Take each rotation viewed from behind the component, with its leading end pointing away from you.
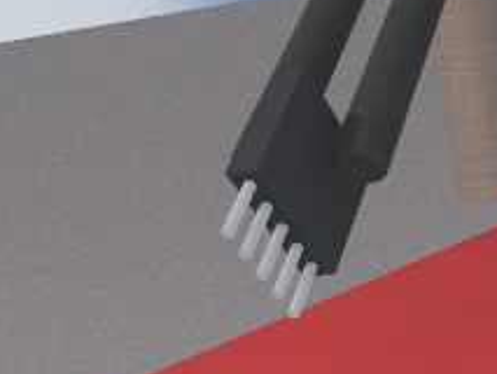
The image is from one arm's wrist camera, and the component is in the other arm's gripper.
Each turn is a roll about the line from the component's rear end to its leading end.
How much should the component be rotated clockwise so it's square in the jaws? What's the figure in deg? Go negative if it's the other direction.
-11
